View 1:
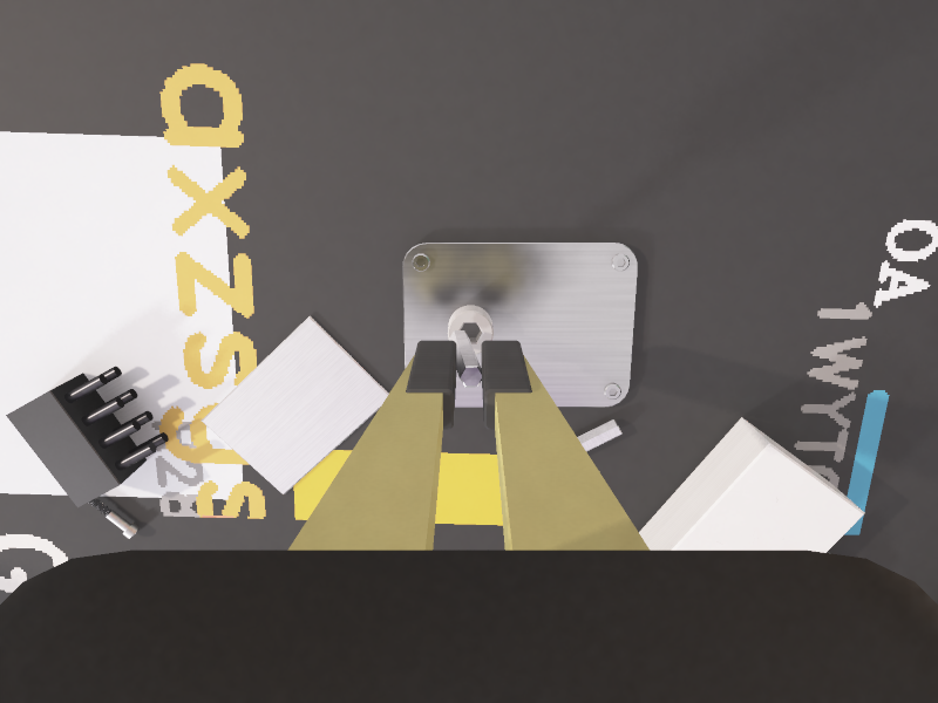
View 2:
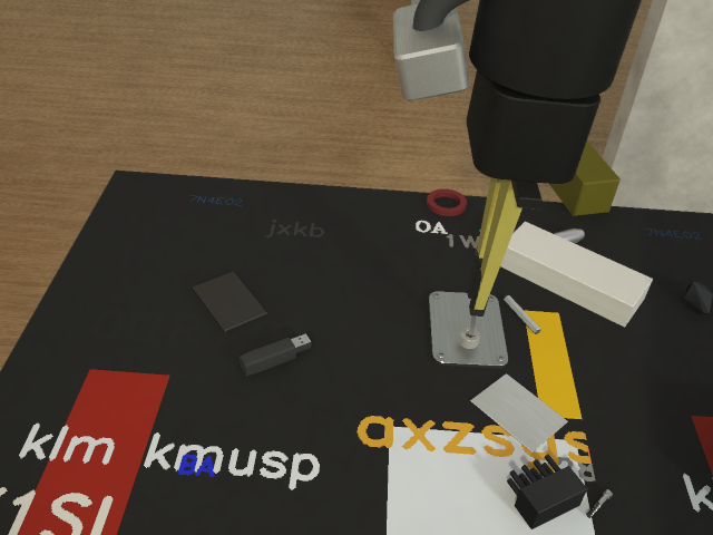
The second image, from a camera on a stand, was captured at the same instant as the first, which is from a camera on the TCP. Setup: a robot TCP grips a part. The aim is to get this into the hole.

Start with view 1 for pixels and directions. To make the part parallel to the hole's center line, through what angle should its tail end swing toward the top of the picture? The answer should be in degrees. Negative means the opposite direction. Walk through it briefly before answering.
Tip at [459, 339]
30 mm back along its center line: [469, 368]
If it were straight, that would be at [457, 371]
The difference has a component of 2.0 px toward the top of the picture
At about 4.09 px/mm, that's 2.0 / 4.09 = 0.5 mm
Its tail end leans asin(0.5 / 30) = 1° that way, so its tip points toward the bottom of the picture
Answer: -1

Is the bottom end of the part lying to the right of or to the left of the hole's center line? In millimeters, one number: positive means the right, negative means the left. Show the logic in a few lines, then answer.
Tip at [459, 339], hole at [470, 333]
Gap along the axis ≈ 3.4 mm
Pushed straight in, it lands at [459, 336]
Its miss has a component of 11.3 px to the left
Scale that way ≈ 3.55 px/mm
Offset = 11.3 / 3.55 = 3.2 mm
Answer: -3.2

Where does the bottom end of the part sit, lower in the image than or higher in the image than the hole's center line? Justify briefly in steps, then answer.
Tip at [459, 339], hole at [470, 333]
Gap along the axis ≈ 3.4 mm
Pushed straight in, it lands at [459, 336]
Its miss has a component of 2.7 px toward the bottom of the picture
Scale that way ≈ 3.44 px/mm
Offset = 2.7 / 3.44 = 0.8 mm
Answer: lower

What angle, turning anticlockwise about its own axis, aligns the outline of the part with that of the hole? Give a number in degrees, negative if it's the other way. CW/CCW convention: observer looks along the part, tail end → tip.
0
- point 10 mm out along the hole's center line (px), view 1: [470, 342]
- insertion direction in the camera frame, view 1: [0.00, -0.27, 0.96]
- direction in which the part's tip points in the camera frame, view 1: [-0.09, -0.25, 0.96]
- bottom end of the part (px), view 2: [472, 333]
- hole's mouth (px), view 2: [470, 333]
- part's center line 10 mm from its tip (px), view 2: [474, 321]
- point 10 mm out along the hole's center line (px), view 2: [472, 322]
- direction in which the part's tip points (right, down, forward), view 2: [-0.03, 0.81, 0.59]
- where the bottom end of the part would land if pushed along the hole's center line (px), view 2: [471, 337]
